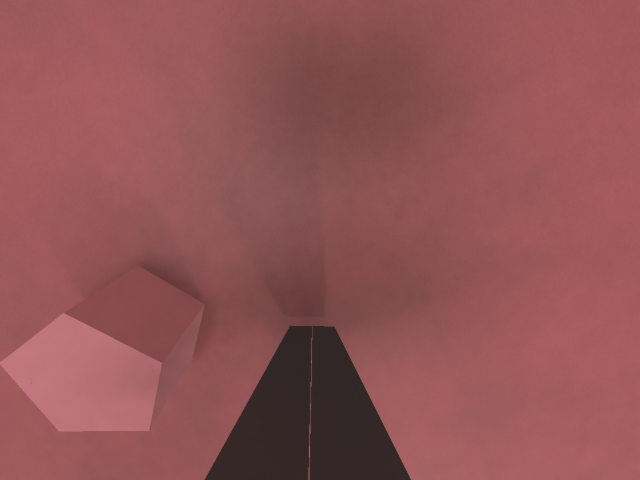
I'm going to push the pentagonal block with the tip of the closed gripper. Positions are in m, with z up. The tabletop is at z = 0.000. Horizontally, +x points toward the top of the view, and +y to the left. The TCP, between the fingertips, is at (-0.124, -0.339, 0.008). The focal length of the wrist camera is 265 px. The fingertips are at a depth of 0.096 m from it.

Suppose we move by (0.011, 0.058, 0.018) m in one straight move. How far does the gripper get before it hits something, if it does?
About 0.034 m

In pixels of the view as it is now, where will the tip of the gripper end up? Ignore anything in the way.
(107, 350)

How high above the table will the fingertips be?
0.026 m

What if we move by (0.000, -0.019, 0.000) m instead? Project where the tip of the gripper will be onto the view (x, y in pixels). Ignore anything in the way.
(363, 339)
